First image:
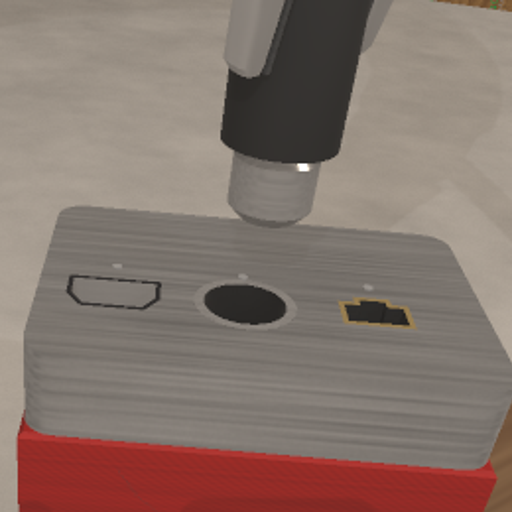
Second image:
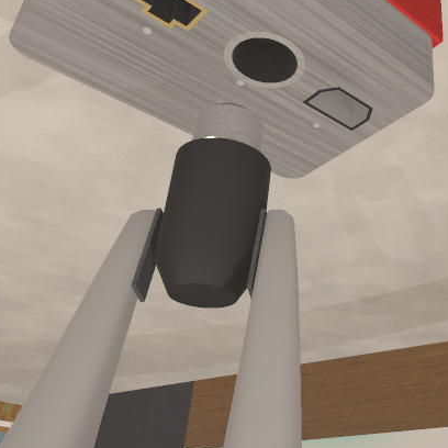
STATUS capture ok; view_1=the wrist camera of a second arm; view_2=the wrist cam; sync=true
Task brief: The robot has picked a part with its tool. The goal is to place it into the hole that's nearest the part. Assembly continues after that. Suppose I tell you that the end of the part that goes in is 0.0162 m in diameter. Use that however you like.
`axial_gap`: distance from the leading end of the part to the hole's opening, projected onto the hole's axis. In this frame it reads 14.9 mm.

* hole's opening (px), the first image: (245, 303)
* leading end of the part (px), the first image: (267, 215)
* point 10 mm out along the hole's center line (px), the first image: (252, 256)
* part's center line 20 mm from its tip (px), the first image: (285, 108)
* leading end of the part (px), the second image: (231, 117)
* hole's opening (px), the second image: (265, 61)
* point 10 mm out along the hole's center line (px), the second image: (260, 91)
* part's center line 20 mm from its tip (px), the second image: (220, 186)
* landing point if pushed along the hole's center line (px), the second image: (239, 71)
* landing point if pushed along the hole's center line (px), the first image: (255, 286)

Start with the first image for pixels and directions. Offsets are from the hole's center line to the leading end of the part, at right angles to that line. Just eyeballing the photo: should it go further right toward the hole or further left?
It should go further left.

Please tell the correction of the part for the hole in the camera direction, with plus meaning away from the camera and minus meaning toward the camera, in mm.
-8 mm

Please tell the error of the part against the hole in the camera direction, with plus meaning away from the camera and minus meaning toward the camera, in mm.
+8 mm

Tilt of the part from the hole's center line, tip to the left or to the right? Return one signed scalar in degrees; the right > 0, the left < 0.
0
